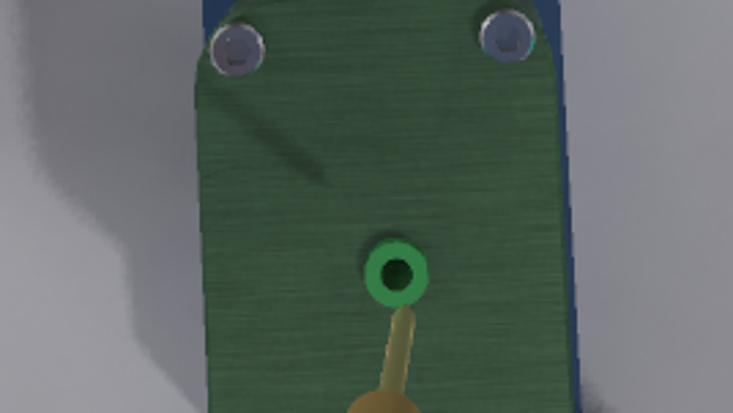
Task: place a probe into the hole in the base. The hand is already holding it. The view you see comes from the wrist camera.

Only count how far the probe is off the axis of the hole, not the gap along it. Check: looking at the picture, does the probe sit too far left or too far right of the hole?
Too far right
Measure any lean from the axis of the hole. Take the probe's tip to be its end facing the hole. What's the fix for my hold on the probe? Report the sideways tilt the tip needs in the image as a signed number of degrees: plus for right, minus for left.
-3°
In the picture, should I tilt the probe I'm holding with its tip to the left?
Yes
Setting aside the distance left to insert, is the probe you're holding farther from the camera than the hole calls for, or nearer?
Nearer
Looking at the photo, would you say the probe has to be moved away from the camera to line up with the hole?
Yes
